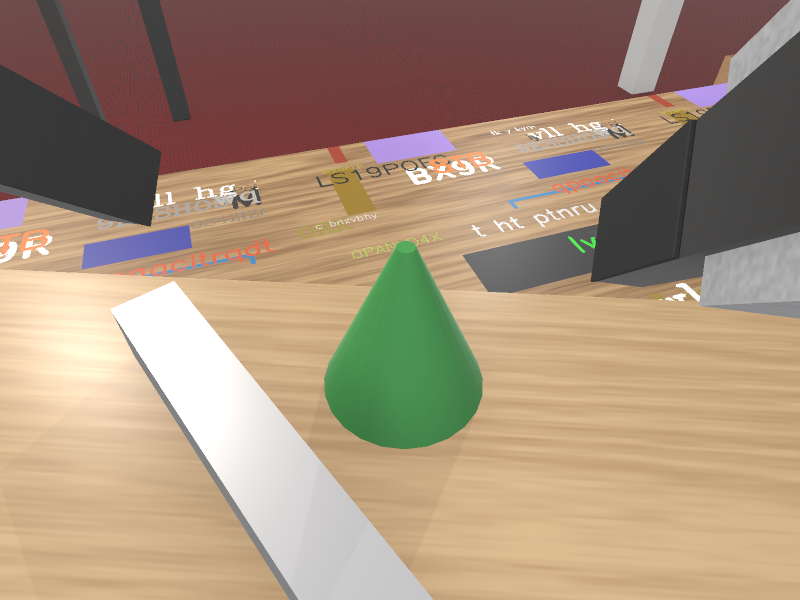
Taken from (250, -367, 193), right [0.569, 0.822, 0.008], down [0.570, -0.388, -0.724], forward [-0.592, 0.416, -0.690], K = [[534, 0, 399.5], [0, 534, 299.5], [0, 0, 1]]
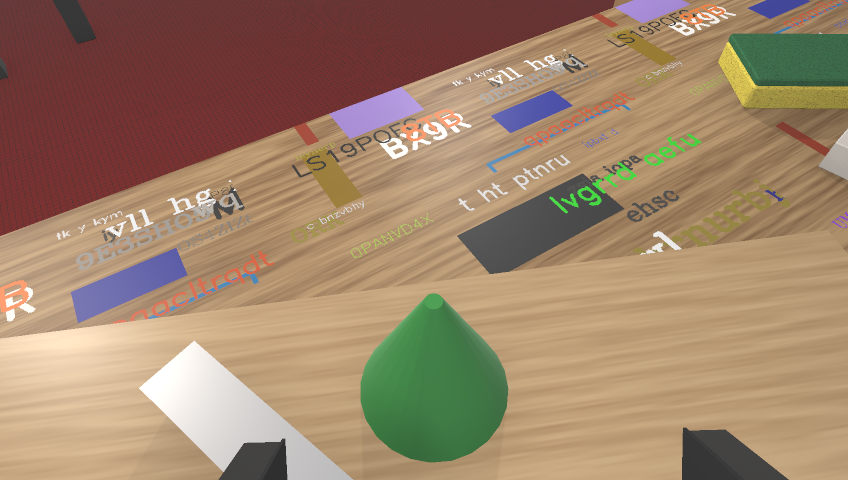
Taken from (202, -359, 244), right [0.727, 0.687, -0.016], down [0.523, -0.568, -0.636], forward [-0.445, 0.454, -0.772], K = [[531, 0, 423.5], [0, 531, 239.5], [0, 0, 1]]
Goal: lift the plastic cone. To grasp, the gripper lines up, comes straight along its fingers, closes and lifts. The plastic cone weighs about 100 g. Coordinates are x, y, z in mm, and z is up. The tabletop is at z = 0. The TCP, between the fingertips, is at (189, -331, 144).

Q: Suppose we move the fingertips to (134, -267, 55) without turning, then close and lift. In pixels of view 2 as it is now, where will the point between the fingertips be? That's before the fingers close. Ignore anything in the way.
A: (464, 318)

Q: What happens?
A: It's held firmly, and lifts cleanly.

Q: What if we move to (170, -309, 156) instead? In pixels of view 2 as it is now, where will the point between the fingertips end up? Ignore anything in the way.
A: (488, 295)
